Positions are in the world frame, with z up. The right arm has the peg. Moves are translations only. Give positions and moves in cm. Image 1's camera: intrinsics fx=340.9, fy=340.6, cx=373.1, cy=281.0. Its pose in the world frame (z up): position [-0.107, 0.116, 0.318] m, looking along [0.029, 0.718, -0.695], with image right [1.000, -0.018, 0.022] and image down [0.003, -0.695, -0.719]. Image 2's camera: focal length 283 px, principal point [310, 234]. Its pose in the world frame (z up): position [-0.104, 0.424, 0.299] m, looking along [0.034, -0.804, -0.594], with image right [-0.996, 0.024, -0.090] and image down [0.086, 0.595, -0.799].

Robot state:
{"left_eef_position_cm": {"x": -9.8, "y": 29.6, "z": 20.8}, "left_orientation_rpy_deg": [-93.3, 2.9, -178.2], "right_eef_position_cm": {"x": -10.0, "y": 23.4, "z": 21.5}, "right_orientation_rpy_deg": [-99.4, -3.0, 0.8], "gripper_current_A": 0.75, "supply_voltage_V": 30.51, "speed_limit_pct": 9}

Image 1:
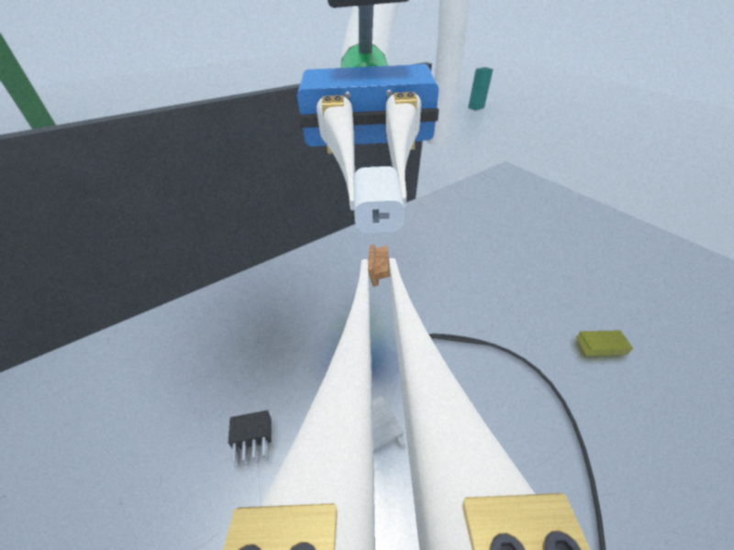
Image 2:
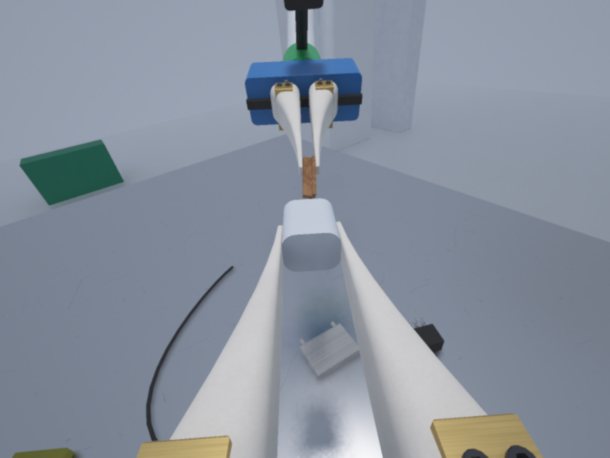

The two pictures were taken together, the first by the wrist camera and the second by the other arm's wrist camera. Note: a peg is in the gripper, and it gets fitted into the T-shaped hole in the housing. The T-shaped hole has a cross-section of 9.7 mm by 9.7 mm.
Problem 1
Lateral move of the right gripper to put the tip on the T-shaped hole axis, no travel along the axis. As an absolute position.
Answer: {"x": -9.8, "y": 23.4, "z": 21.6}
